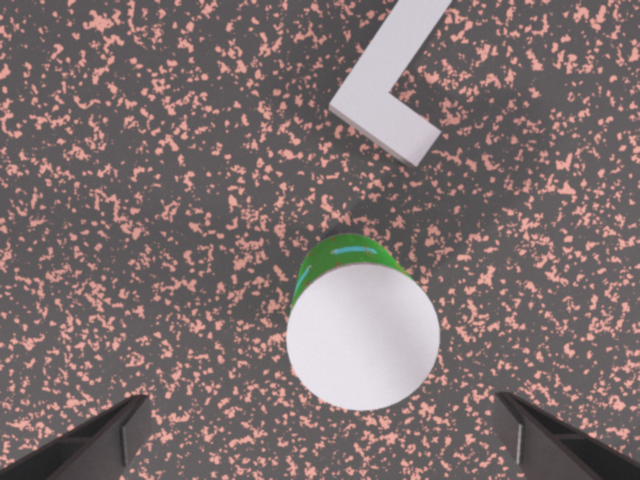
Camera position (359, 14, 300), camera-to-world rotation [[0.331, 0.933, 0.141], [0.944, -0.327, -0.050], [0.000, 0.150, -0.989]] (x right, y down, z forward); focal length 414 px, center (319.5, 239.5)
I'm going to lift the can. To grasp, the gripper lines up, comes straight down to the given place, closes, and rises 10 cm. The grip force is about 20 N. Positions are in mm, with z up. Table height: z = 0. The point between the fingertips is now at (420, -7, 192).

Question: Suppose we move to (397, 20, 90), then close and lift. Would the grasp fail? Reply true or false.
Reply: true

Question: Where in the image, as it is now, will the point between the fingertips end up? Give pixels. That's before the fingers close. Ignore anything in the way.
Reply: (355, 243)

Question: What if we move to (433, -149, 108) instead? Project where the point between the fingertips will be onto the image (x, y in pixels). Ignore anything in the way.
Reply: (62, 424)

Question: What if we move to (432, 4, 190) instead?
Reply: (368, 429)

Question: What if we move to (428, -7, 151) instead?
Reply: (327, 367)

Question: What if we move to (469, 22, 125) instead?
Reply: (416, 402)

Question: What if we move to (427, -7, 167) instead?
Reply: (327, 385)

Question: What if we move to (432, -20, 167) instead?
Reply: (296, 410)

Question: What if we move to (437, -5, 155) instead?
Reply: (341, 393)
